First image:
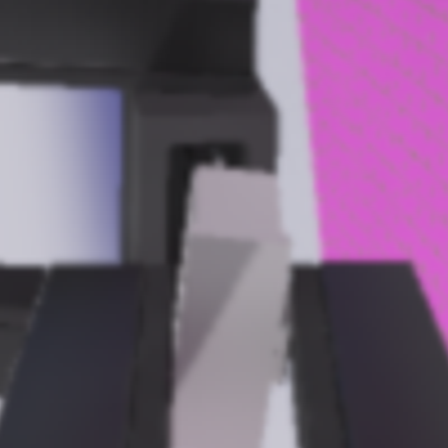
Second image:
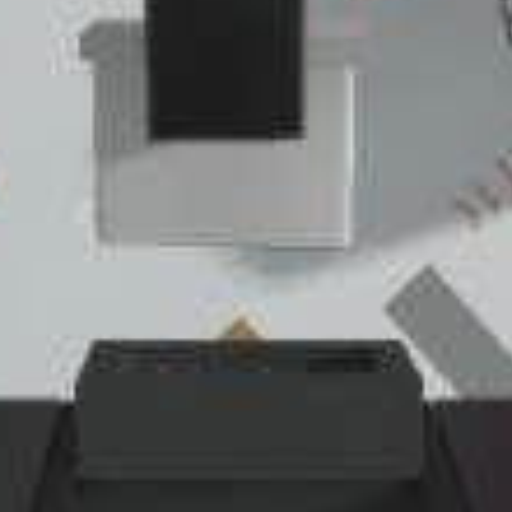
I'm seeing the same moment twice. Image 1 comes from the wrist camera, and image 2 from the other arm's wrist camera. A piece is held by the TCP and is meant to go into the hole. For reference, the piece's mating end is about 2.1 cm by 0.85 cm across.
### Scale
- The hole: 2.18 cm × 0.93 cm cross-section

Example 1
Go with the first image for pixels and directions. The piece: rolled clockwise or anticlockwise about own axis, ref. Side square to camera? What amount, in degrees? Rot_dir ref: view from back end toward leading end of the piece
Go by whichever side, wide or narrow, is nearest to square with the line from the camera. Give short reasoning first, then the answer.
Across its leading end, its midline runs from [183, 258] to [265, 267]
Square to the camera, that would run from [183, 263] to [265, 262]
So it's rolled about 8° clockwise
Answer: clockwise, 8°
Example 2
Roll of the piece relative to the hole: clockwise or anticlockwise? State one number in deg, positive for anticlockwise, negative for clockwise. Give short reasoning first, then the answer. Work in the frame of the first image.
Across its leading end, its midline runs from [183, 258] to [265, 267]
Matched to the hole, that would run from [183, 261] to [265, 264]
So it's rolled about 5° clockwise
Answer: -5
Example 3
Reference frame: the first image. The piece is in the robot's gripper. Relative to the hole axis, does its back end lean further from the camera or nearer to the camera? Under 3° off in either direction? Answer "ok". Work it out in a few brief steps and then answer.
If it were straight, the piece would be seen about 29° from end-on
It's seen about 27° from end-on
Its back end leans 29 - 27 = 2° nearer to the camera, so its leading end points further from the camera
Answer: ok
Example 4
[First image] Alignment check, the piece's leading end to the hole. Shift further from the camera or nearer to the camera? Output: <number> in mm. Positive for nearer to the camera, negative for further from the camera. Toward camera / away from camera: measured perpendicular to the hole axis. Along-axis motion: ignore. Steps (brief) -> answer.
The first image: leading end at [224, 262], hole at [207, 233]
The second image: leading end at [226, 232], hole at [248, 359]
Let g be the gap along the axis, d the offset away from the first image's camera, and s the offset to the right in the first image
s ≈ 0.7 mm
In the first image it looks 3.5 mm out along the axis: 0.46 g + 0.89 d = 3.5
In the second image it looks 10.6 mm out along the axis: 0.97 g + 0.08 d + 0.22 s = 10.6
Solving: g = 10.9 mm, d = -1.7 mm
Answer: -1.7
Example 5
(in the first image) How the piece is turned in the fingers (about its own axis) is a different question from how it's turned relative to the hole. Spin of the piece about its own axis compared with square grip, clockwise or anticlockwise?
clockwise
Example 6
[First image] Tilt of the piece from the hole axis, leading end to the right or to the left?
right
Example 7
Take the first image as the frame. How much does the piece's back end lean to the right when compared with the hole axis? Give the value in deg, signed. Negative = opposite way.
-8
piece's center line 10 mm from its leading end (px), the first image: [225, 310]
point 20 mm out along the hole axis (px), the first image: [237, 323]
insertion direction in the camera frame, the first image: [-0.13, -0.31, 0.94]
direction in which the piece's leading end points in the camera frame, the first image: [0.02, -0.30, 0.95]
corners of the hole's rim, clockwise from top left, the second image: [125, 346], [370, 346], [381, 372], [117, 372]
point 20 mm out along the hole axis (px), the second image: [249, 125]
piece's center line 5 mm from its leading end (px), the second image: [226, 175]
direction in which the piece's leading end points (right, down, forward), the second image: [0.00, 0.97, 0.26]
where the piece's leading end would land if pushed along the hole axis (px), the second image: [226, 358]
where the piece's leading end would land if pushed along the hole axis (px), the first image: [208, 217]
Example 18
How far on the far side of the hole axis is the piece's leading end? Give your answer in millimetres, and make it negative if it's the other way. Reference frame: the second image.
0.1
